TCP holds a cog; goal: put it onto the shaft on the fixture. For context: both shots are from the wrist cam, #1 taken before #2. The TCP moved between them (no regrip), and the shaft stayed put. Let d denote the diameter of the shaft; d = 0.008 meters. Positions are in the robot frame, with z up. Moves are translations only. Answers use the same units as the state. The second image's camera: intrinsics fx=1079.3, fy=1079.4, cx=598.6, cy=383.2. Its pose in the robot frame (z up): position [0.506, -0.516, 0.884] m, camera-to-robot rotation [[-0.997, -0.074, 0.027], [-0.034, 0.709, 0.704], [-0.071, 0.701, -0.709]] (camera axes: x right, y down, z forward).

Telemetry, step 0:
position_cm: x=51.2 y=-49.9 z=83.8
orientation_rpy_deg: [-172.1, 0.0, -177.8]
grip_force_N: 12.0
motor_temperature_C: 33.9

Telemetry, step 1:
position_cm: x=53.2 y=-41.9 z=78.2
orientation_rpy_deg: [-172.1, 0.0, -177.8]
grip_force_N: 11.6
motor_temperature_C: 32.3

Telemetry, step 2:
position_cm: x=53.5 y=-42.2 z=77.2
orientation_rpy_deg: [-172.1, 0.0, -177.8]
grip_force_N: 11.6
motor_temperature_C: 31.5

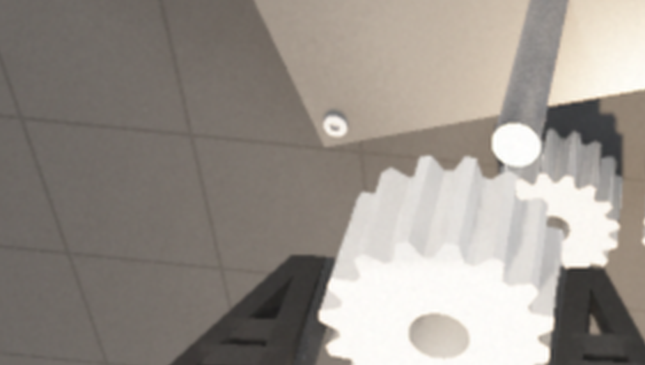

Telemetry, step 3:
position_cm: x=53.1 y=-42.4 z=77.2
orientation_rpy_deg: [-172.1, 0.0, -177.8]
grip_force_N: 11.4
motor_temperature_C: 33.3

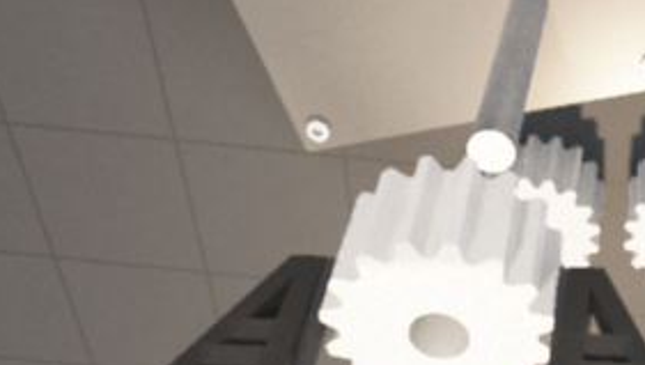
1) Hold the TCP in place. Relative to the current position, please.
x=0.0 y=0.0 z=0.0

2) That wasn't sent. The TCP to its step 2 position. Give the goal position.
x=53.5 y=-42.2 z=77.2

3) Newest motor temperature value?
33.3 C
